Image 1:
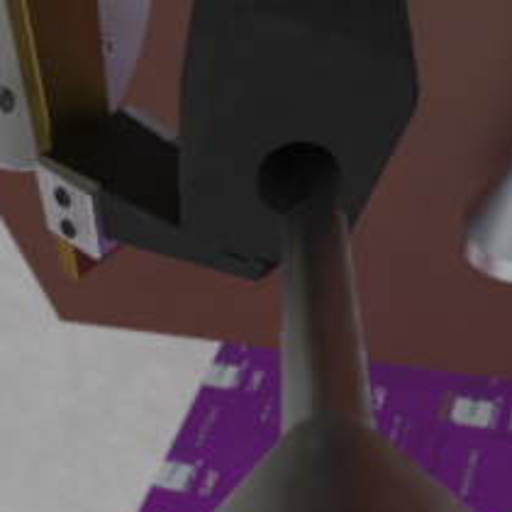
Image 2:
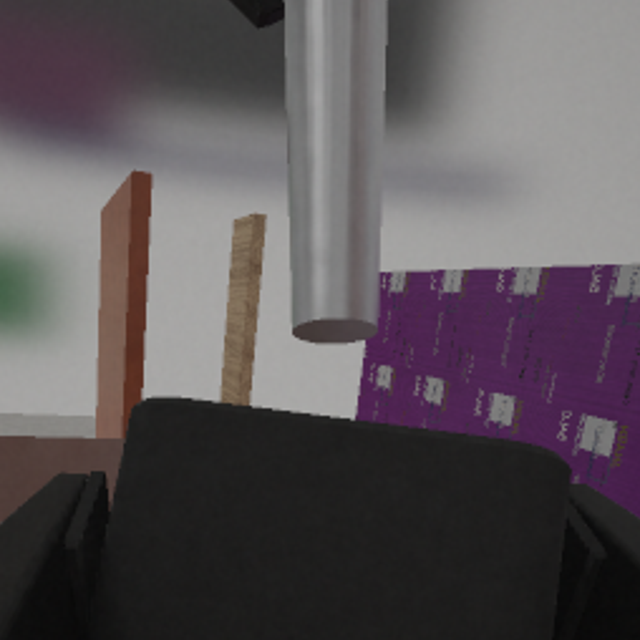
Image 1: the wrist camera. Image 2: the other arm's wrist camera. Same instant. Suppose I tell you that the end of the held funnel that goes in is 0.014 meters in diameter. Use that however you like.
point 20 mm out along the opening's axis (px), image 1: [305, 268]
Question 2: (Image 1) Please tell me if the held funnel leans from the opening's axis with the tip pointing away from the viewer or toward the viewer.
away
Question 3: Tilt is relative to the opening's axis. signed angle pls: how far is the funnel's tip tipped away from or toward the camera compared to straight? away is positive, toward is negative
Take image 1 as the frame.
+10°
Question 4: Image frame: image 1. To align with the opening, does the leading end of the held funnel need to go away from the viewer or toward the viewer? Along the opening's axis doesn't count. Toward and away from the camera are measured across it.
away
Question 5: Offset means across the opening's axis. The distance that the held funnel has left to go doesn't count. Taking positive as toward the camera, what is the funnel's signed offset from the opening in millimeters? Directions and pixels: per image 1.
+5.1 mm
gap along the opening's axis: 16.2 mm
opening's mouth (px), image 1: [298, 181]
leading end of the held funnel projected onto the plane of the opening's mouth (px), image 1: [309, 156]
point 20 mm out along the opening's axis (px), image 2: [382, 308]
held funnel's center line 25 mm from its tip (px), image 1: [321, 331]
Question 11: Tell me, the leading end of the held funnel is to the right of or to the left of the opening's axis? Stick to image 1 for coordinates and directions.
right
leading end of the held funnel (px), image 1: [315, 227]
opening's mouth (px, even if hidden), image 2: [358, 458]
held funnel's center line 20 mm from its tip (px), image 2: [334, 183]
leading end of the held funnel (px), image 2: [334, 332]
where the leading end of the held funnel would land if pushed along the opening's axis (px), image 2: [314, 452]
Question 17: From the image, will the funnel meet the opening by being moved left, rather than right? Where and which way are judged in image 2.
No
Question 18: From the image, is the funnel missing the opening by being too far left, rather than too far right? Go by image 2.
Yes
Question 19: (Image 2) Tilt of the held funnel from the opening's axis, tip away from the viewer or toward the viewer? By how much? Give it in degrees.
4 degrees away
